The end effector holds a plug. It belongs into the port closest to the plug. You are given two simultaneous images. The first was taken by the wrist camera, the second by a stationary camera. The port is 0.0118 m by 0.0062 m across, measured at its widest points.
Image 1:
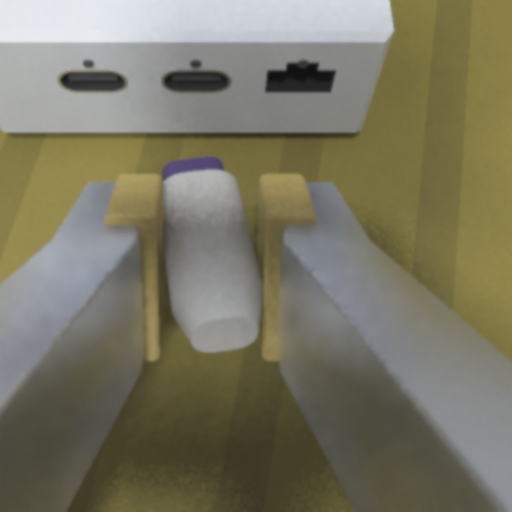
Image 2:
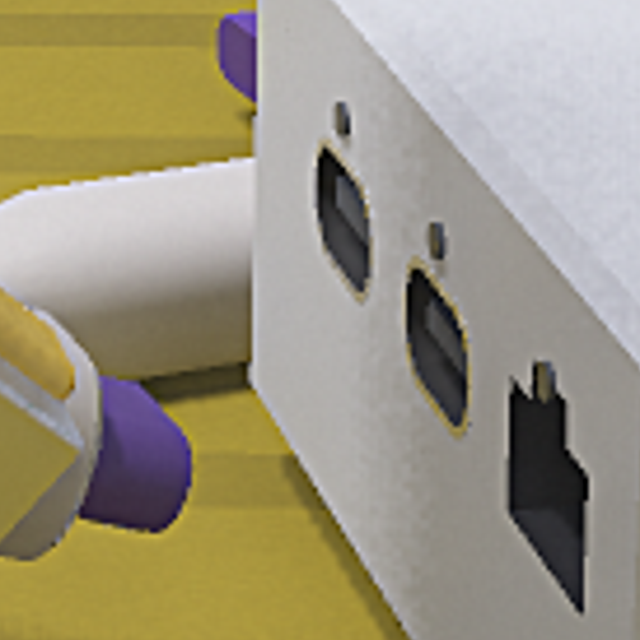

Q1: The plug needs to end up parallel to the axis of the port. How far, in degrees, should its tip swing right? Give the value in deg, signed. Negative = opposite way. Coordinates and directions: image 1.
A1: 8
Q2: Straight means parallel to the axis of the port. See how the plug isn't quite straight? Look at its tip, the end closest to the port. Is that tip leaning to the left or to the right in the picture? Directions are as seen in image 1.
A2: Left
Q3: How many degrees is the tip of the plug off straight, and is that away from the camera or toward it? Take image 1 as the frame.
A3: 20°, away from the camera
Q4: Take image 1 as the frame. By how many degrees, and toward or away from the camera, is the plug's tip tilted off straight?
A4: 20 degrees, away from the camera.
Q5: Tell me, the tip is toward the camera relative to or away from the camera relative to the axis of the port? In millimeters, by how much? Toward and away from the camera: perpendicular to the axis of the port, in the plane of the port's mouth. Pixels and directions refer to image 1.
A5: 5 mm away
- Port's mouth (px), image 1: (196, 81)
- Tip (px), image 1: (192, 169)
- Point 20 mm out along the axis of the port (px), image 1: (195, 179)
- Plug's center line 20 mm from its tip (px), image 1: (208, 252)
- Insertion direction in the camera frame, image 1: [0.00, -0.87, 0.49]
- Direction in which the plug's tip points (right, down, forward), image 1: [-0.15, -0.65, 0.74]
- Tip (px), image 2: (148, 457)
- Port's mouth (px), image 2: (437, 346)
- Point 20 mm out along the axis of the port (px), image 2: (61, 372)
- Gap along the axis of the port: 15 mm
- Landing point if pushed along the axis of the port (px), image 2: (430, 437)
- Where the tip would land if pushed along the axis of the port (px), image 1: (193, 97)
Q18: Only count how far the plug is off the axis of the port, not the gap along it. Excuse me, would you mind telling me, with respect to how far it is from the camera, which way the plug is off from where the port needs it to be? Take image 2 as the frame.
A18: Too far from the camera
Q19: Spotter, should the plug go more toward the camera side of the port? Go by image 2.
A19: Yes
